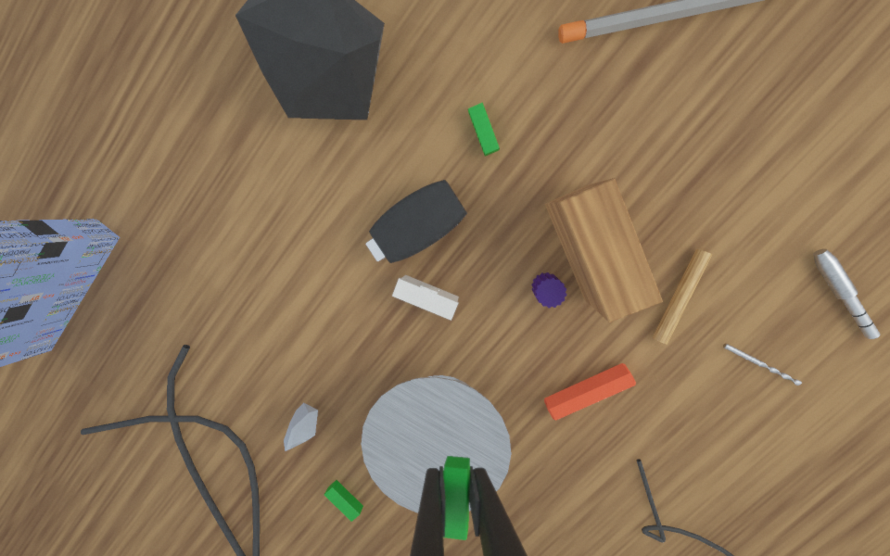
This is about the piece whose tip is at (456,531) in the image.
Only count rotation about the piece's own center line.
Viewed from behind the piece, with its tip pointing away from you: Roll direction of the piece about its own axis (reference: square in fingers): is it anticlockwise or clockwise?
Clockwise
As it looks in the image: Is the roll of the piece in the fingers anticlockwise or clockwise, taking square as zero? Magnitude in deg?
12° clockwise
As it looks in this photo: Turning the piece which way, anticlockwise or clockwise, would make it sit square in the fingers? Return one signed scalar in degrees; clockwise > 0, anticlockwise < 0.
-12
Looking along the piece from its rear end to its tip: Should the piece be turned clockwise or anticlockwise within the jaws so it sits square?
Anticlockwise
